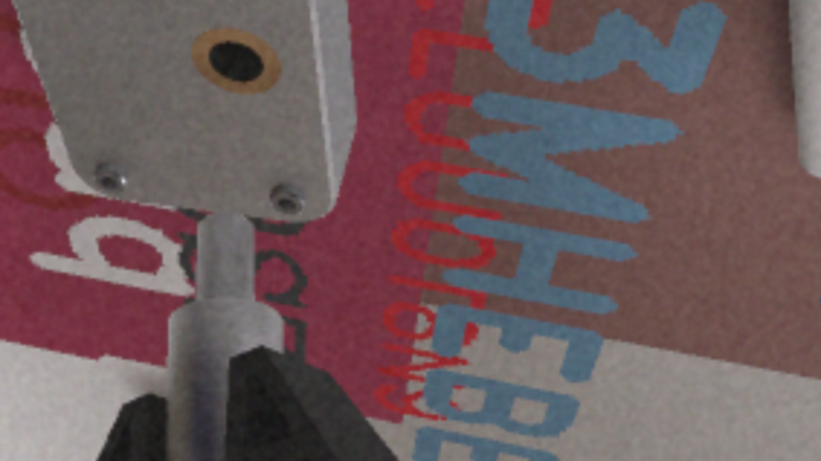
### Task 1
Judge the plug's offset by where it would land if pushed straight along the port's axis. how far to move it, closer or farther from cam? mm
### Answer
closer, 2.0 mm
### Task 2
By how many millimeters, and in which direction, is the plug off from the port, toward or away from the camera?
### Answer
2.0 mm away from the camera
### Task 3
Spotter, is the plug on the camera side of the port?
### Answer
No
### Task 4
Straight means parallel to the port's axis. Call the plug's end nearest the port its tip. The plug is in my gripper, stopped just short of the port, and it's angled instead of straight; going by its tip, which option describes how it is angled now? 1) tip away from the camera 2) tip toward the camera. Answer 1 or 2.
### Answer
2
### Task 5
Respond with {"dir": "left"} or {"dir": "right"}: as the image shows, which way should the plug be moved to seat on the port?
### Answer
{"dir": "left"}
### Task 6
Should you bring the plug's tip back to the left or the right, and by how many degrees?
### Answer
The right, 16°
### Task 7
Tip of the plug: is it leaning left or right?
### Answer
Left.
